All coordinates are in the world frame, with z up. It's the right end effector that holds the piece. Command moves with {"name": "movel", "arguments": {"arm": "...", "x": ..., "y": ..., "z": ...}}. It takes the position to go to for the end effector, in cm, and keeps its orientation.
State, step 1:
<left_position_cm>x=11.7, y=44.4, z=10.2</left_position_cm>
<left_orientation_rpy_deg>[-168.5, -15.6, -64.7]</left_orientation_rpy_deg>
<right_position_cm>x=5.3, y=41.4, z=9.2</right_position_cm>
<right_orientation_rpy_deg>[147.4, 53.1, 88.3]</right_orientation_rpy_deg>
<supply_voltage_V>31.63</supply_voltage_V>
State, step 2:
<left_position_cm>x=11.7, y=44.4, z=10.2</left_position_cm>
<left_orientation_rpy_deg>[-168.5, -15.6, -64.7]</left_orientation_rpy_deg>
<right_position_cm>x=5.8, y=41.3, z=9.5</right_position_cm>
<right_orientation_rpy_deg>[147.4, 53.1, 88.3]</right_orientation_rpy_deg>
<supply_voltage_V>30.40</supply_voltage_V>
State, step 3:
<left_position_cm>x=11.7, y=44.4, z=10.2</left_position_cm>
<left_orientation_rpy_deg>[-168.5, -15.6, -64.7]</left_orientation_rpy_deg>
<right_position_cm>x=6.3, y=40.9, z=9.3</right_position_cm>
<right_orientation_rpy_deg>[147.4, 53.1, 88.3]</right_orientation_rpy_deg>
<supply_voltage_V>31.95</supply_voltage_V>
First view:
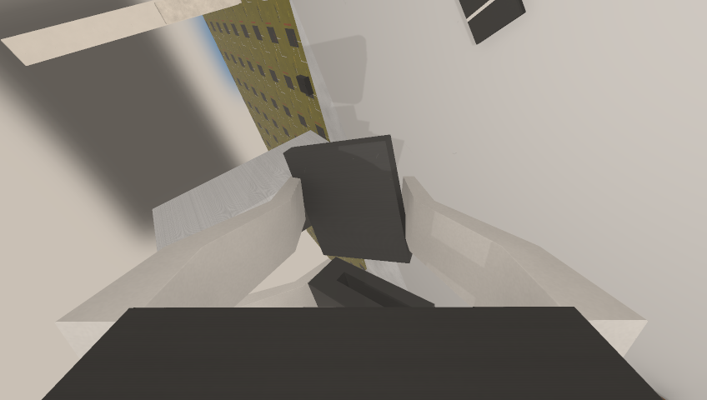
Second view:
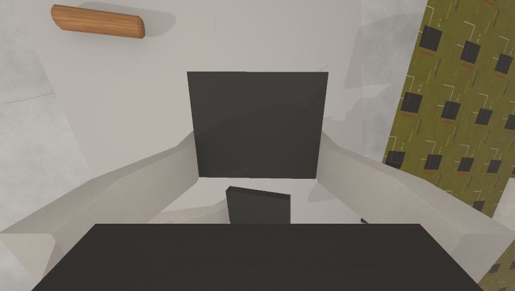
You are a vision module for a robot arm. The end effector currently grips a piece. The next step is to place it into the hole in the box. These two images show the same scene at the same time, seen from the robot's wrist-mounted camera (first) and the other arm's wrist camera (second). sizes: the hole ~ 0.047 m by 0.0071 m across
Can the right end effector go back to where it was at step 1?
{"name": "movel", "arguments": {"arm": "right", "x": 5.3, "y": 41.4, "z": 9.2}}
